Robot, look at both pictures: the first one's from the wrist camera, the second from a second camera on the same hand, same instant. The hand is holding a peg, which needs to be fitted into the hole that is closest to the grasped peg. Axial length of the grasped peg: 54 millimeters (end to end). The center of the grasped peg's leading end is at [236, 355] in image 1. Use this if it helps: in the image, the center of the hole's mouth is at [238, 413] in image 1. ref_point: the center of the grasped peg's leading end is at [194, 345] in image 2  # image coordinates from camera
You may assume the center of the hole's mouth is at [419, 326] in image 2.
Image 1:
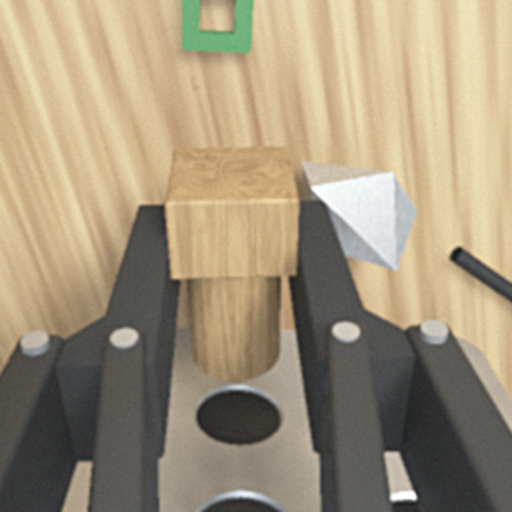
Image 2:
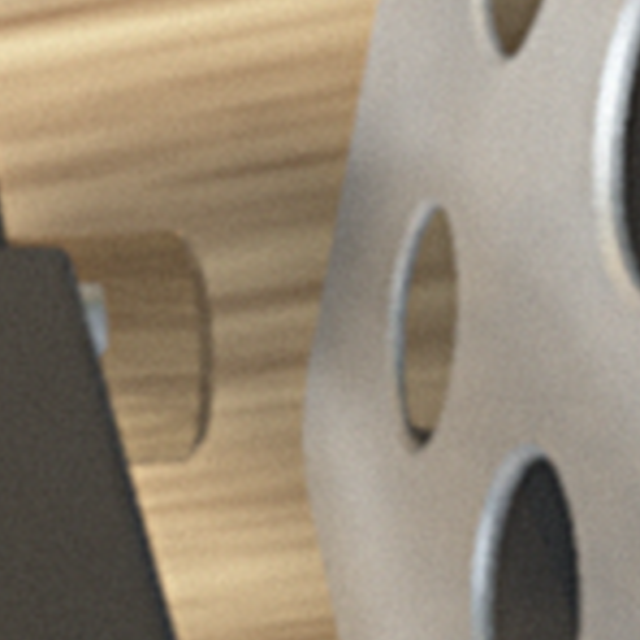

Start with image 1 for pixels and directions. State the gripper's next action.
Tilt the peg's tail end 3° to the right and 6° further from the camera, pivoting on its leading end. Shift the peg 1.5 mm to the right and 3.6 mm further from the camera. Then slide it straight in.

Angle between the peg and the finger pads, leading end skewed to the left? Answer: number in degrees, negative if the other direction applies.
0
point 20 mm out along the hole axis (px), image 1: [241, 356]
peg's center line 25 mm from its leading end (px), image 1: [234, 279]
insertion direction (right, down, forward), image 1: [-0.05, 0.89, 0.46]
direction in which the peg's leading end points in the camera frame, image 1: [0.01, 0.84, 0.55]
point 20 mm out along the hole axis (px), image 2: [221, 314]
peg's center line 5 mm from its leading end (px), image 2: [145, 348]
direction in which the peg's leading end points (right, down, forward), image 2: [1.00, -0.05, 0.00]
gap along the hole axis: 22.8 mm
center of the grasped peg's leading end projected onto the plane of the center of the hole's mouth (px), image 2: [423, 359]
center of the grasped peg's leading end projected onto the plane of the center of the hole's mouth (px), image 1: [232, 421]

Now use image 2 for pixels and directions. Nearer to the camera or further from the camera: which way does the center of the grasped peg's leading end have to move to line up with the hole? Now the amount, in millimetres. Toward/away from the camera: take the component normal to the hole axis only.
further, 2.1 mm

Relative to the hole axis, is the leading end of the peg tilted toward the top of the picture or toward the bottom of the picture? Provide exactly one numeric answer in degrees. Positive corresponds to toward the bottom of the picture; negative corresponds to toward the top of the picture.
-6

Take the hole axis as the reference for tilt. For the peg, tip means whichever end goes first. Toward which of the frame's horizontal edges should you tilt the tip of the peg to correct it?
Toward the bottom edge
